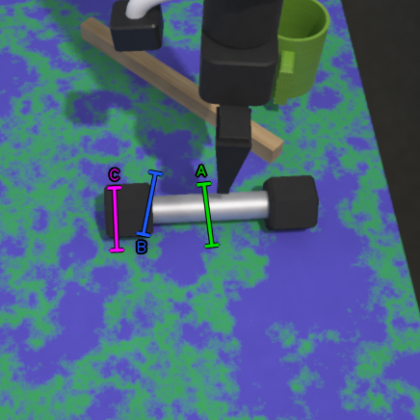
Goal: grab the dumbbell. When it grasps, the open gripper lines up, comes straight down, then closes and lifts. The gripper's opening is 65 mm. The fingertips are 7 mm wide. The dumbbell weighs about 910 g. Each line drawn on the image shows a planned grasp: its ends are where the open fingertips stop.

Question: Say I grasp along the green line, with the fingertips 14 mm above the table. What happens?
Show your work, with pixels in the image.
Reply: Open fingertips: (203, 184) and (211, 245)
Way in: clear.
The fingers overlap it by 20 mm from their tips.
Width at the pads: 23 mm
Once gripped, the pads press on it head-on.
Weight: about 910 g
Center of mass: (209, 207), 1 mm horizontally from the middle of where it's gripped
The pads can hold that.
Answer: It's held firmly, and lifts cleanly.
